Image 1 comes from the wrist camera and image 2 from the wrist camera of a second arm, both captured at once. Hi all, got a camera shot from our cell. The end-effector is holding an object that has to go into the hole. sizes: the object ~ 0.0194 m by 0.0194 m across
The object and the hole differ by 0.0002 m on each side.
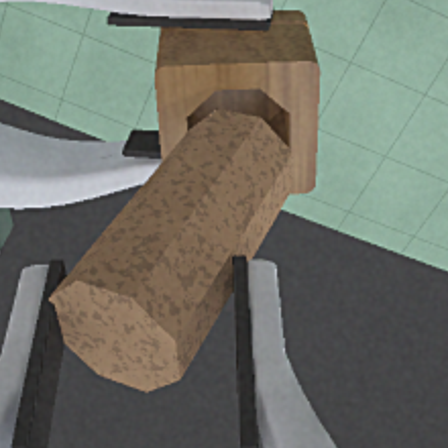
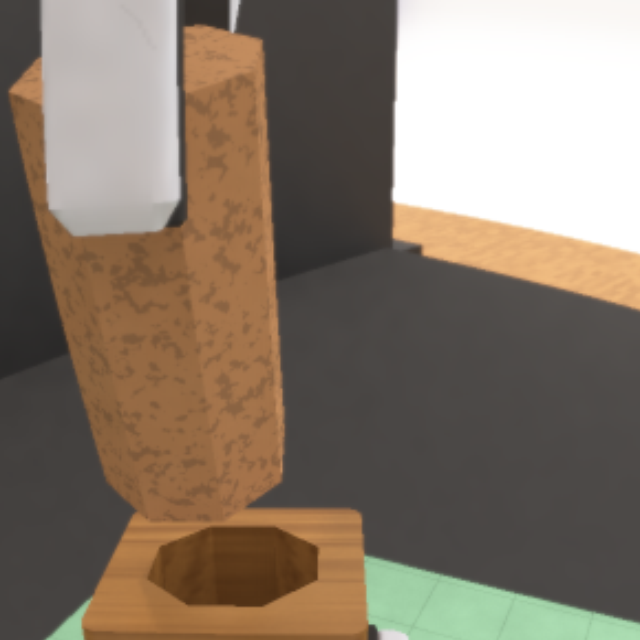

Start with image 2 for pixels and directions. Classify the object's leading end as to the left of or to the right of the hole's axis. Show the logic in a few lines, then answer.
Tip at [196, 455], hole at [234, 562]
Gap along the axis ≈ 13.7 mm
Pushed straight in, it lands at [204, 563]
Its miss has a component of 30.0 px to the left
Scale that way ≈ 8.41 px/mm
Offset = 30.0 / 8.41 = 3.6 mm
Answer: Left

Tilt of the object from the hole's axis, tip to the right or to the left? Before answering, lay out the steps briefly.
Tip at [196, 455]
20 mm back along its center line: [172, 309]
If it were straight, that would be at [186, 277]
The difference has a component of 13.6 px to the left
At about 9.95 px/mm, that's 13.6 / 9.95 = 1.4 mm
Its tail end leans asin(1.4 / 20) = 4° that way, so its tip points to the right
Answer: Right

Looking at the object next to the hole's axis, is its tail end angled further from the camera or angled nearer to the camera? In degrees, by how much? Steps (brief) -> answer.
If it were straight, the object would be seen about 69° from end-on
It's seen about 45° from end-on
Its tail end leans 69 - 45 = 24° nearer to the camera, so its tip points further from the camera
Answer: Nearer, 24 degrees
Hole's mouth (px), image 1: [239, 133]
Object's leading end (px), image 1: [239, 160]
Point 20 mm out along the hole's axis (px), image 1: [243, 198]
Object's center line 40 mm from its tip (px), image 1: [130, 315]
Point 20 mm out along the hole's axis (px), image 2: [225, 400]
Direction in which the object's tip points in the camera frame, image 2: [0.00, 0.66, 0.75]
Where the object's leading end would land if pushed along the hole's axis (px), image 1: [237, 118]

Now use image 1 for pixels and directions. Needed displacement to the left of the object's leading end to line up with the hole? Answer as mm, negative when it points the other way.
-0.1
